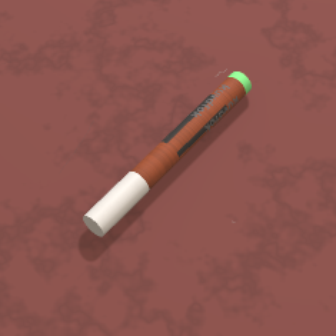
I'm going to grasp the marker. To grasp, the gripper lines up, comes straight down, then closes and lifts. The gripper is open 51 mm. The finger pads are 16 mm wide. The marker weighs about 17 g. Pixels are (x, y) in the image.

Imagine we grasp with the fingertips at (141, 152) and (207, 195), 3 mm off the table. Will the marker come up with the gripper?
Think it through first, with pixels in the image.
Way in: clear.
The fingers overlap it by 13 mm from their tips.
Width at the pads: 17 mm
Once gripped, the pads press on it head-on.
Weight: about 17 g
Center of mass: (170, 150), 9 mm horizontally from the middle of where it's gripped
The pads can hold that.
Answer: Yes
